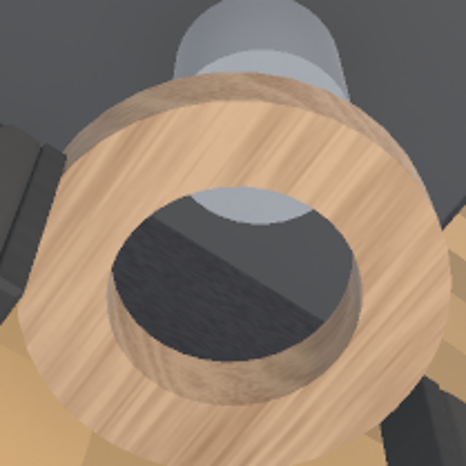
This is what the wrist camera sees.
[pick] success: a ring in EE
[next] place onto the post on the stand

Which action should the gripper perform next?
Shift the ring 0.33 cm right and 0.21 cm to the near side. Then guide it straight on.
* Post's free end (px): (260, 139)
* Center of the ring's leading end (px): (232, 261)
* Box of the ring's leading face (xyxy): [28, 71, 435, 426]
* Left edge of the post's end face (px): (166, 141)
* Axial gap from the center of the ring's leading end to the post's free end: 2.41 cm
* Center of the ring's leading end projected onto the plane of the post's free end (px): (232, 156)
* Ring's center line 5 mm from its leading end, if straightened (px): (232, 288)
